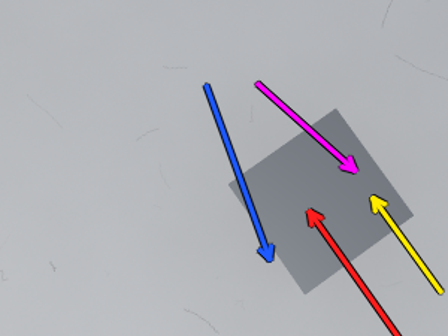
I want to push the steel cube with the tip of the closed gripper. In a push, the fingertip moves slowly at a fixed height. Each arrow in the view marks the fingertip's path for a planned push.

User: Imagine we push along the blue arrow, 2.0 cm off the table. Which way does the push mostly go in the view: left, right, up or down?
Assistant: down

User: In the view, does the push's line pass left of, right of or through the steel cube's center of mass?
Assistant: Left of it

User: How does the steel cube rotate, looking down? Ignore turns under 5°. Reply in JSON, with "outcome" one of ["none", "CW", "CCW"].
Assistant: {"outcome": "CCW"}
